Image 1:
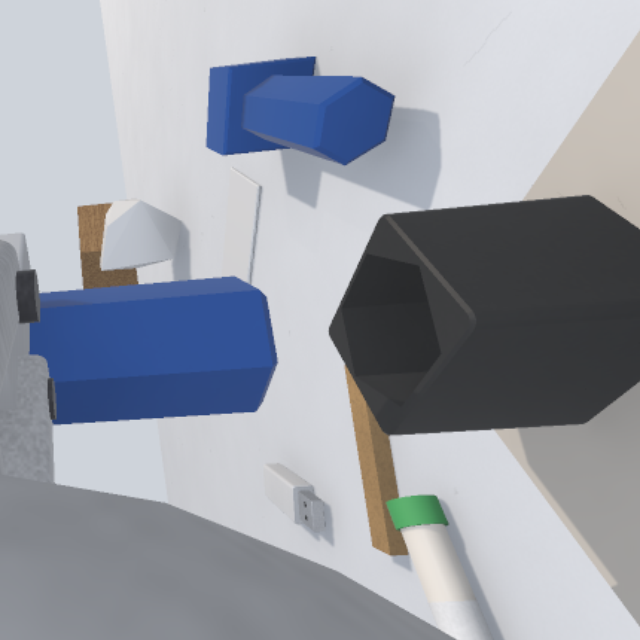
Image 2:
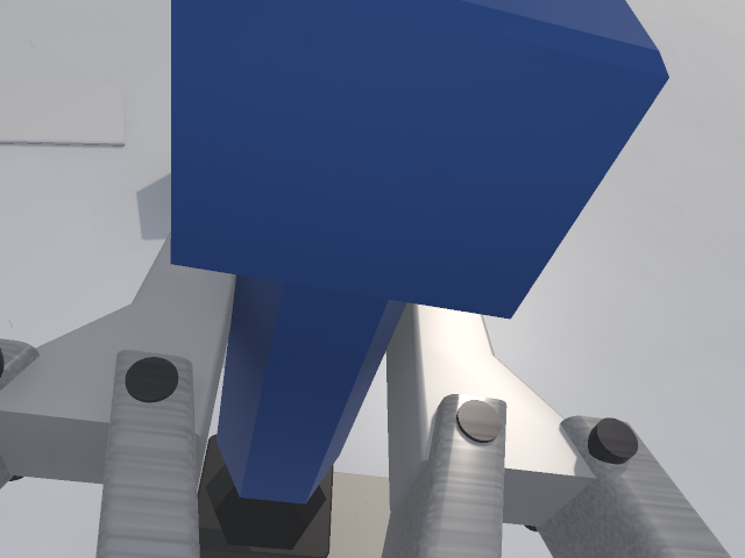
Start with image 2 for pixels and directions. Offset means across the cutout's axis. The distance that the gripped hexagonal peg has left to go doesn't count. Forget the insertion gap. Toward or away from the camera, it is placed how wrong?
Too much toward the camera
